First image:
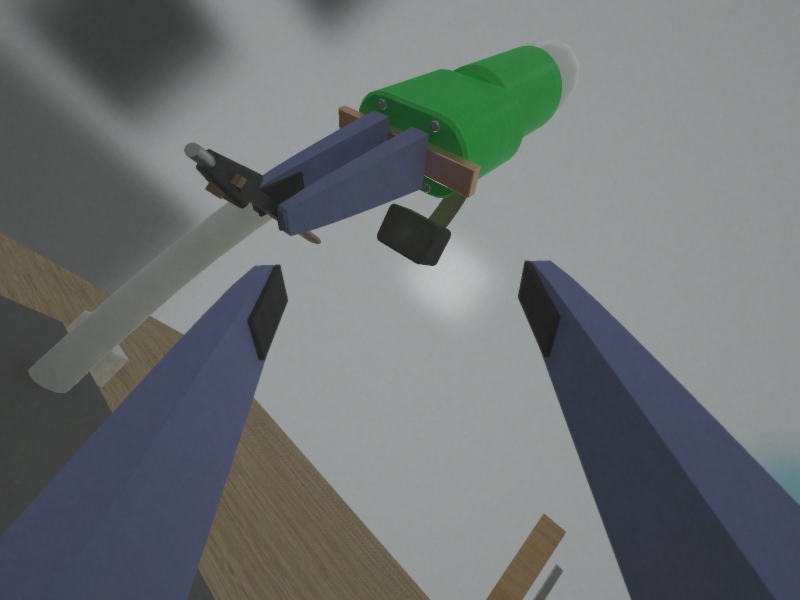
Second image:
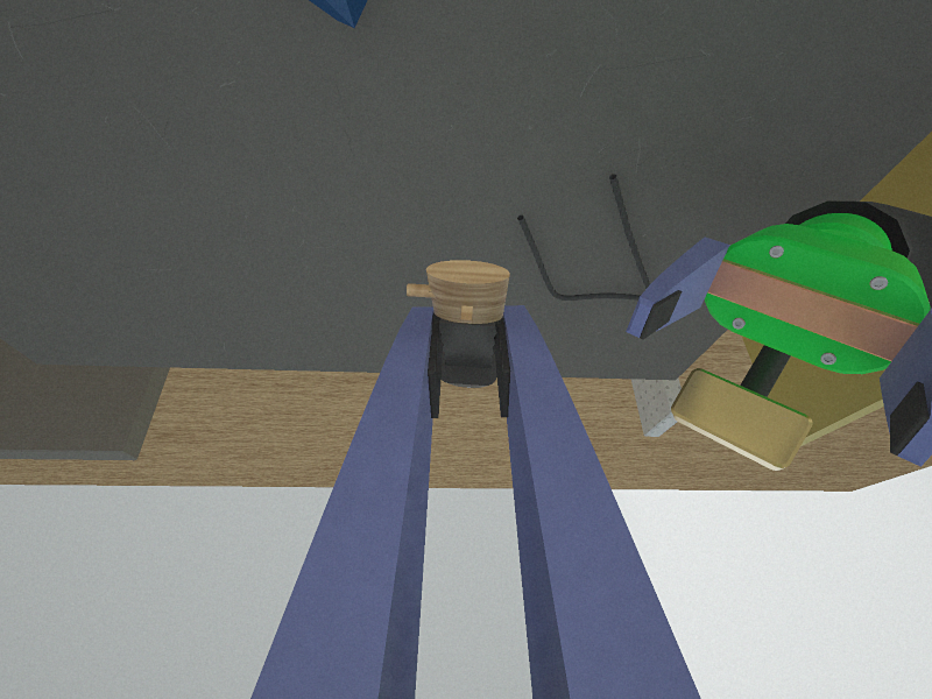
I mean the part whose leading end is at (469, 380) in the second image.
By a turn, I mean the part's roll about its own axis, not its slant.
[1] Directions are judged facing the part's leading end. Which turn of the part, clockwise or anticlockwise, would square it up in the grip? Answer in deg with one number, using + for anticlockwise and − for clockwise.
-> -5.0
